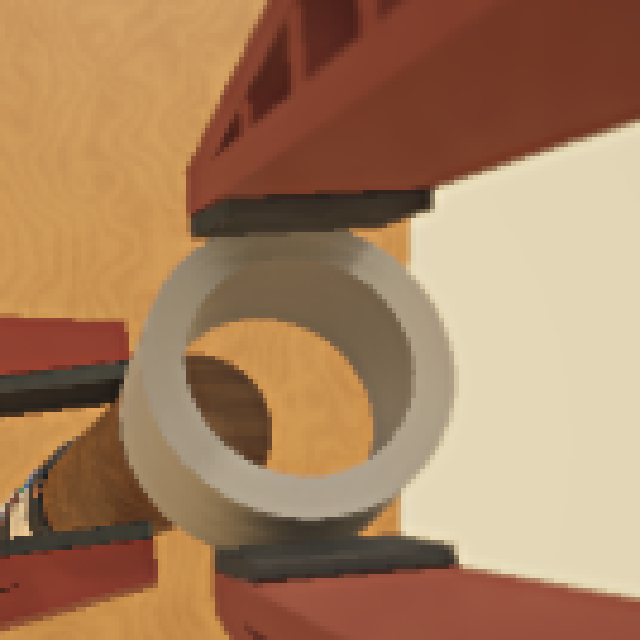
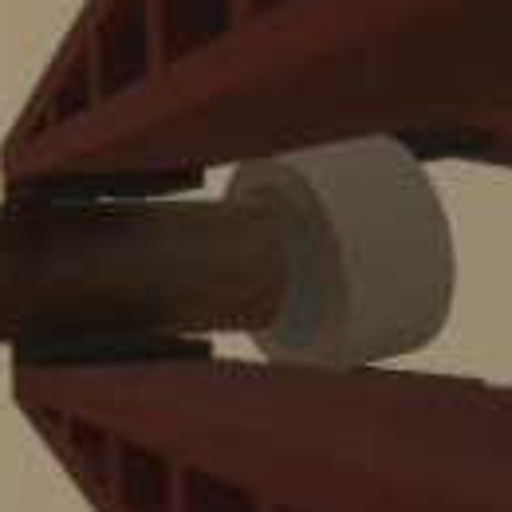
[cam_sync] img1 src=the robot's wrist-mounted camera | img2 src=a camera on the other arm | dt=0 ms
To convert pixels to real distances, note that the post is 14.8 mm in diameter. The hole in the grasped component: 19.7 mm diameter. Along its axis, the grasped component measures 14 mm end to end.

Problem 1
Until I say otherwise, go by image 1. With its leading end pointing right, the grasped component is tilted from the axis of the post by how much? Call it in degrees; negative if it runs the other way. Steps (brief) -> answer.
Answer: Leading end at [266, 419]
10 mm back along its center line: [289, 382]
If it were straight, that would be at [292, 403]
The difference has a component of 2.4 px left
At about 11.34 px/mm, that's 2.4 / 11.34 = 0.2 mm
Its back end leans asin(0.2 / 10) = 1° that way, so its leading end points right
So: 1
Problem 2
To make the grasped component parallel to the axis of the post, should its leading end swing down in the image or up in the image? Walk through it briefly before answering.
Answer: Leading end at [266, 419]
10 mm back along its center line: [289, 382]
If it were straight, that would be at [292, 403]
The difference has a component of 21.2 px up in the image
At about 11.41 px/mm, that's 21.2 / 11.41 = 1.9 mm
Its back end leans asin(1.9 / 10) = 11° that way, so its leading end points down in the image
So: up
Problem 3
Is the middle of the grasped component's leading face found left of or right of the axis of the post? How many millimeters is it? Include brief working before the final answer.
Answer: Leading end at [266, 419], post at [195, 430]
Gap along the axis ≈ 6.2 mm
Pushed straight on, it lands at [251, 428]
Its miss has a component of 56.0 px right
Scale that way ≈ 10.43 px/mm
Offset = 56.0 / 10.43 = 5.4 mm
So: right, 5.4 mm
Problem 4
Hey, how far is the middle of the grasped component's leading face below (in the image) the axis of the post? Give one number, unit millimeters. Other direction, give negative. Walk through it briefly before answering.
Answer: Leading end at [266, 419], post at [195, 430]
Gap along the axis ≈ 6.2 mm
Pushed straight on, it lands at [251, 428]
Its miss has a component of 3.1 px up in the image
Scale that way ≈ 10.47 px/mm
Offset = 3.1 / 10.47 = 0.3 mm
So: -0.3
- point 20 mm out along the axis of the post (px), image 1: [241, 398]
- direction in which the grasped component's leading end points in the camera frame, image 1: [-0.15, 0.31, 0.94]
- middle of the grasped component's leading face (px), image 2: [278, 267]
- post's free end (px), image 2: [252, 264]
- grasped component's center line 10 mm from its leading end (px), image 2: [351, 248]
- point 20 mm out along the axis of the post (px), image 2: [407, 259]
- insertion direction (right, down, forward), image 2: [-0.94, 0.03, -0.33]
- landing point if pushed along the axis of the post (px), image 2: [229, 268]
